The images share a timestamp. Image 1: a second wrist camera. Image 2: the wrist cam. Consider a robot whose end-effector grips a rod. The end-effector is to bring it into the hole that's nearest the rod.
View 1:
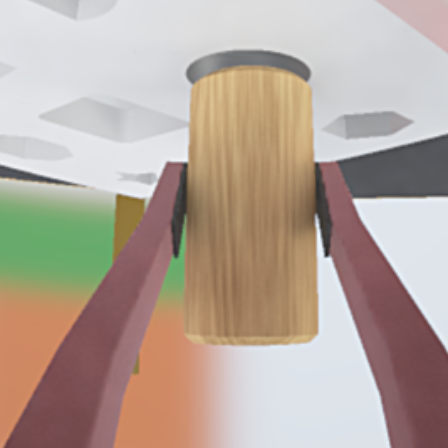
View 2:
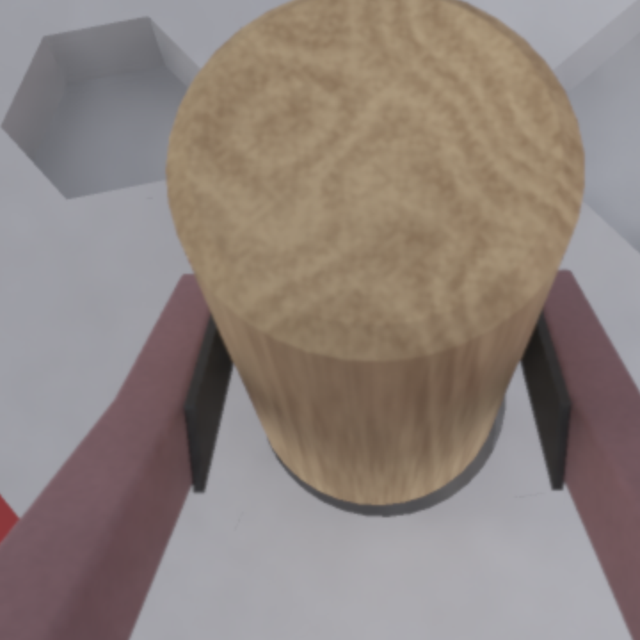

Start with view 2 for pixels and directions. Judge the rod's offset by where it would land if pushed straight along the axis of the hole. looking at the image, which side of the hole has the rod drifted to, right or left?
left
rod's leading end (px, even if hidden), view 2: (376,388)
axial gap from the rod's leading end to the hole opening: 3 mm
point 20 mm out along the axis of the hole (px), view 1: (248,149)
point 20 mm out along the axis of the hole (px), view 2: (382,347)
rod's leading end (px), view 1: (251,86)
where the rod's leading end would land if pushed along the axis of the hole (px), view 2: (376,394)
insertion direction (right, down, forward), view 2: [0.02, 0.31, 0.95]
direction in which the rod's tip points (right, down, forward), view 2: [0.02, 0.30, 0.95]
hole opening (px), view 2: (382,393)
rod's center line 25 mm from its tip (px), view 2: (376,325)
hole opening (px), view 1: (248,76)
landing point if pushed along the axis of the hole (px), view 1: (251,75)
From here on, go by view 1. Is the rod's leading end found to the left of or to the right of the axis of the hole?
right
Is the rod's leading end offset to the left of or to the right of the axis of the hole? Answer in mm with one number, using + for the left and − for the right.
-1
